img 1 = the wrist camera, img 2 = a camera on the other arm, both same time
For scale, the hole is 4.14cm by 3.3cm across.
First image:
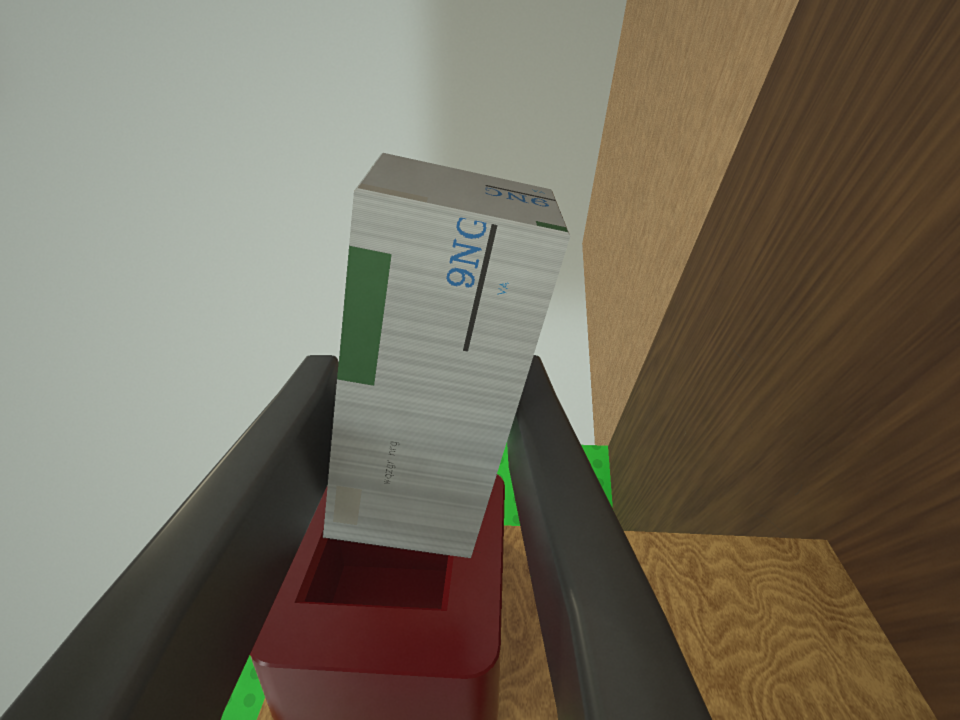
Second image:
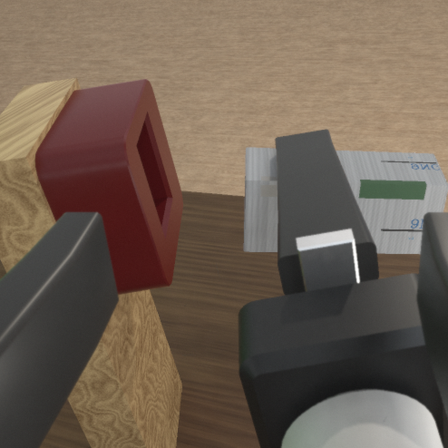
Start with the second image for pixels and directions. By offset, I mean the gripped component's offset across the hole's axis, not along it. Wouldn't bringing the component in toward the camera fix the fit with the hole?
No
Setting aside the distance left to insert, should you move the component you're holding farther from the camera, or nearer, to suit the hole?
Farther
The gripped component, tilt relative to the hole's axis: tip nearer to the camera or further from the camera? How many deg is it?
nearer, 5 degrees
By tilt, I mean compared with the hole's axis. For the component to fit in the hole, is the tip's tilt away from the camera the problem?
No
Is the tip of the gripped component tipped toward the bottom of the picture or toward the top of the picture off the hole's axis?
up
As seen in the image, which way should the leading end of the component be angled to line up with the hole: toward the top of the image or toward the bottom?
bottom
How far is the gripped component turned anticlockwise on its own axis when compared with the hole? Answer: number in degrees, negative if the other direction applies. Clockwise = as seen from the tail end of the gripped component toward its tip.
3
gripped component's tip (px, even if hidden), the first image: (404, 505)
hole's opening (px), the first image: (383, 555)
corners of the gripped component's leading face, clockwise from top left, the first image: (348, 460), (470, 479), (468, 557), (325, 537)
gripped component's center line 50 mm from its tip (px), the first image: (435, 347)
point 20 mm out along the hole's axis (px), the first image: (377, 510)
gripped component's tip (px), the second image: (244, 199)
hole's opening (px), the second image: (156, 174)
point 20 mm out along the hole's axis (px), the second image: (201, 166)
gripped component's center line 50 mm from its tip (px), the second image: (358, 201)
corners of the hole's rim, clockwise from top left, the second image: (148, 116), (171, 196), (164, 233), (138, 148)
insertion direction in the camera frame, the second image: [-0.99, 0.17, -0.04]
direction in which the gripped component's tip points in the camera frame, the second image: [-0.99, -0.02, -0.13]
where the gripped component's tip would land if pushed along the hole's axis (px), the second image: (160, 213)
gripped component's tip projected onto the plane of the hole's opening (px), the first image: (413, 595)
